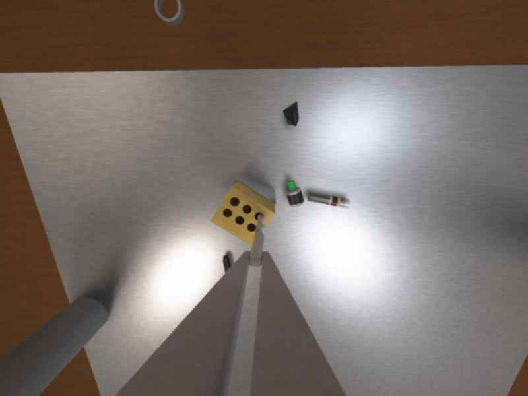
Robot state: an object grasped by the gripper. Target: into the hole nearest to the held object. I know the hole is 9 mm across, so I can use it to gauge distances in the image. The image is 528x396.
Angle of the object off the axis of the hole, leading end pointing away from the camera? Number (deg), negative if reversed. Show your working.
If it were straight, the object would be seen about 21° from end-on
It's seen about 19° from end-on
Its back end leans 21 - 19 = 2° nearer to the camera, so its leading end points further from the camera
Answer: 2
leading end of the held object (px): [262, 217]
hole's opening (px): [259, 216]
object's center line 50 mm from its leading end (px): [258, 240]
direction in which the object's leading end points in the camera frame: [0.04, -0.23, 0.97]
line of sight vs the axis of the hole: 21°
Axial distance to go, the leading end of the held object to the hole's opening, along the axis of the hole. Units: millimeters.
Unclear at this size: probably 0 to 11 mm. A closer look would settle it.
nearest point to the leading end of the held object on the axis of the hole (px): [259, 216]
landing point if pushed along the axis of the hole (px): [262, 216]
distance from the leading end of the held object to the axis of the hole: 2.8 mm
